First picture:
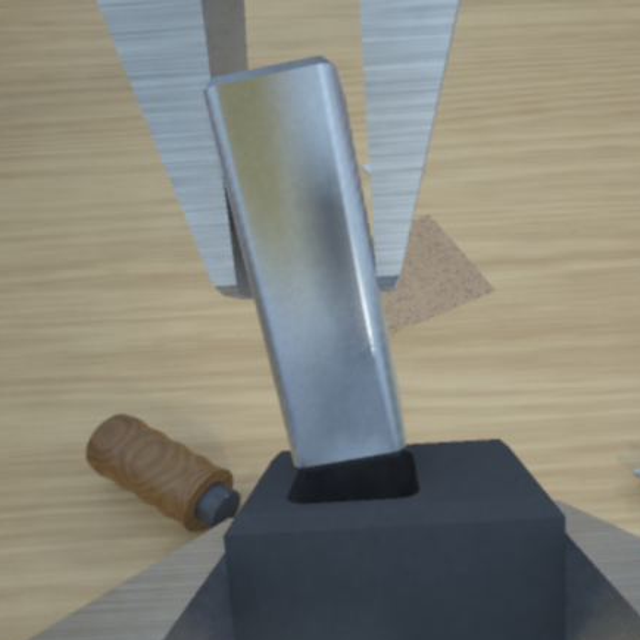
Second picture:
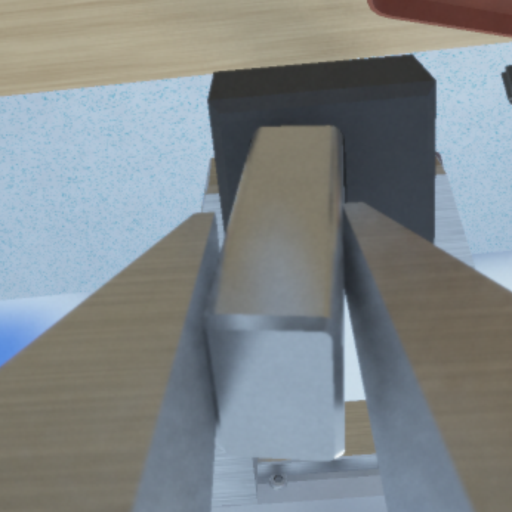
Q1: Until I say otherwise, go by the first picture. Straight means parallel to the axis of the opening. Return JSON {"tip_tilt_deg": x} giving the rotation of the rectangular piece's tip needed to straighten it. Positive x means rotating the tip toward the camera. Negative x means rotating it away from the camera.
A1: {"tip_tilt_deg": 4}
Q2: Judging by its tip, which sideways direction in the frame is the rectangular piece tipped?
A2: Right
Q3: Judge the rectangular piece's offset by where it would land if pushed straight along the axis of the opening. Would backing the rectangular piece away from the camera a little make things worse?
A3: Yes
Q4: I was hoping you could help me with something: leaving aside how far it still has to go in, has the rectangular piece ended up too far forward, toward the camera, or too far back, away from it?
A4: back
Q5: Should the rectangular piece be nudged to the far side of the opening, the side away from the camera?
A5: No
